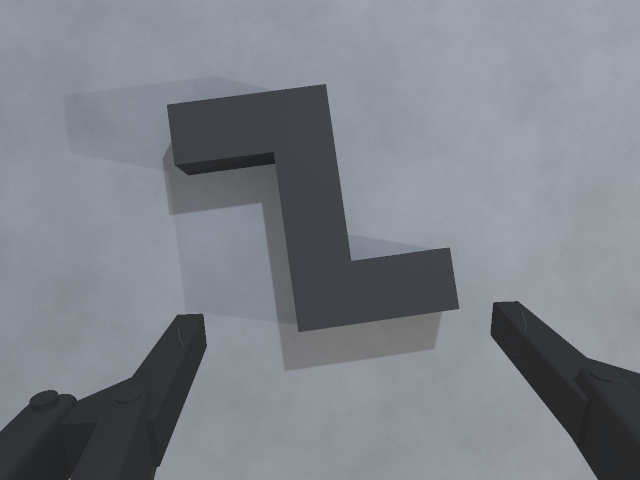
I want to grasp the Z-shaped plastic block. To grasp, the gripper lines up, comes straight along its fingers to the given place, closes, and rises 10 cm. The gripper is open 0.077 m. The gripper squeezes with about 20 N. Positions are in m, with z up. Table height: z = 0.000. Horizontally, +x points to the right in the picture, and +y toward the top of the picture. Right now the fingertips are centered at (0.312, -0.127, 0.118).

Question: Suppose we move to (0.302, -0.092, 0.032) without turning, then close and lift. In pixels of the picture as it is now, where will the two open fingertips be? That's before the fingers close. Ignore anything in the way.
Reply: (227, 224) and (395, 218)

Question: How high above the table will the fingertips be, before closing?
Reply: 0.032 m

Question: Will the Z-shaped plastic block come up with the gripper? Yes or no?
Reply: No

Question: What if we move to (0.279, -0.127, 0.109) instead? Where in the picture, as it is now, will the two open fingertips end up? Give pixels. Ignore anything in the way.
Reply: (97, 326) and (366, 315)

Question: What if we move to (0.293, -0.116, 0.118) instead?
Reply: (134, 289) and (421, 278)

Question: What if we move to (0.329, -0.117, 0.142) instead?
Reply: (260, 300) and (610, 287)

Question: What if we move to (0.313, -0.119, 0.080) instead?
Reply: (233, 292) and (453, 283)

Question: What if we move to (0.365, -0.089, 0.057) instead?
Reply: (372, 213) and (561, 206)

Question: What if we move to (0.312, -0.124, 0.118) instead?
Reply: (205, 320) and (491, 308)

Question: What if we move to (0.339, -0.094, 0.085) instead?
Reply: (307, 217) and (530, 209)
